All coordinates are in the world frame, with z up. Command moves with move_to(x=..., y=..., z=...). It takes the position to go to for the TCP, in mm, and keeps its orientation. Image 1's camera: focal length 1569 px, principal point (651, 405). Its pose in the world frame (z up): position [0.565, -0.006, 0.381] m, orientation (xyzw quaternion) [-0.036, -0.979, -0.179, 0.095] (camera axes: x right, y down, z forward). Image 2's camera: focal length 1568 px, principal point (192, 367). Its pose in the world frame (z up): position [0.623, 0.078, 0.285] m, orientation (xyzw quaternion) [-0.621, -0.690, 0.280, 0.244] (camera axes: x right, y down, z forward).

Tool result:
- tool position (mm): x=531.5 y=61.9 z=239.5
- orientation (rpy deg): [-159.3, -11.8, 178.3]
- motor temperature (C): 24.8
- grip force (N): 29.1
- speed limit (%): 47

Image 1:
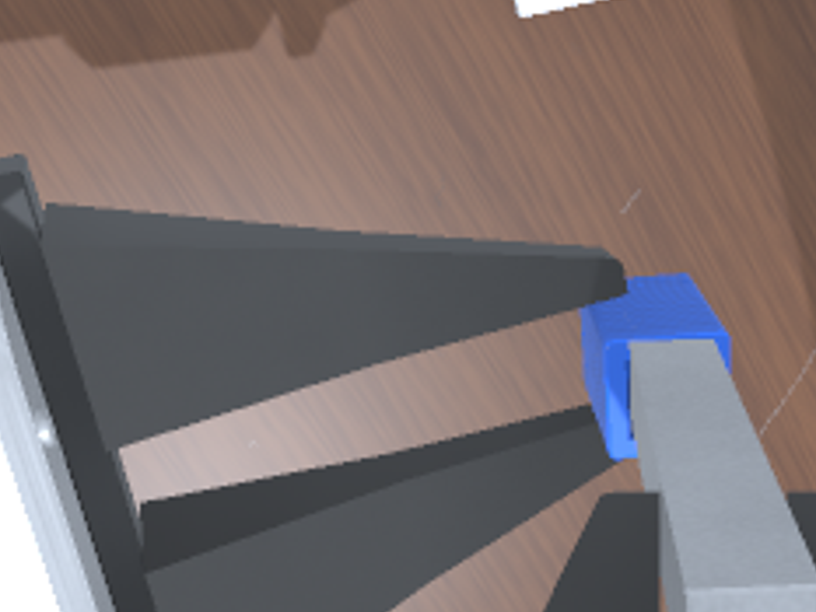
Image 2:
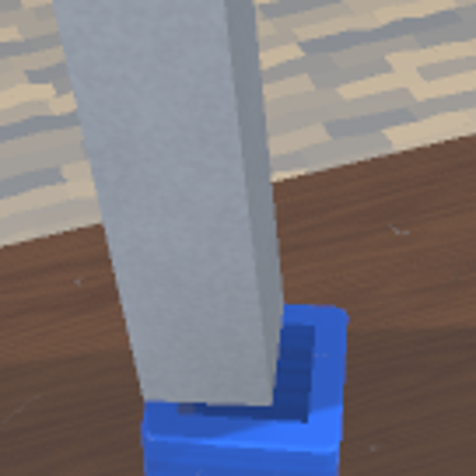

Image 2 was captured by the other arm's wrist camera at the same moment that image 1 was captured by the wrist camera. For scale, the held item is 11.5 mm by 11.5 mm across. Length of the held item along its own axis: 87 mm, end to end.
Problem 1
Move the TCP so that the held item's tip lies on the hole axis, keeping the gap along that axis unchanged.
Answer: move_to(x=531.7, y=64.9, z=239.5)

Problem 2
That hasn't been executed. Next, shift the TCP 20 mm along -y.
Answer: move_to(x=531.5, y=41.9, z=239.5)
